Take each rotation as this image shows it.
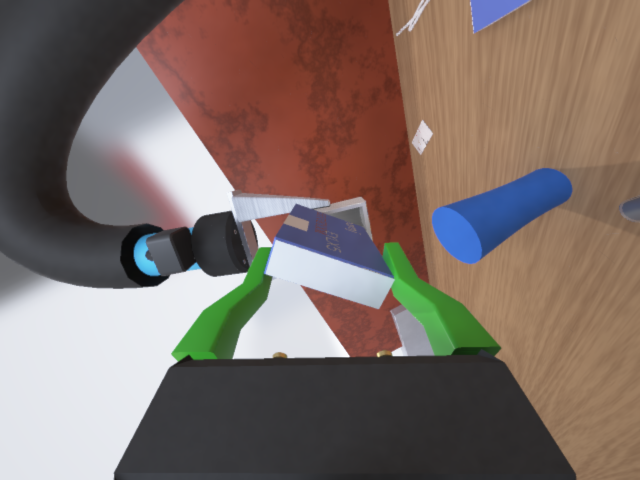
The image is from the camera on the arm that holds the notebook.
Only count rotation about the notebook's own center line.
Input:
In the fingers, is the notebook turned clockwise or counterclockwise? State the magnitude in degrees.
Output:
22° clockwise

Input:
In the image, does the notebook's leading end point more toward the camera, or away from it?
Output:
Away

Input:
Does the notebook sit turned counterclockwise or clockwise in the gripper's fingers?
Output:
Clockwise
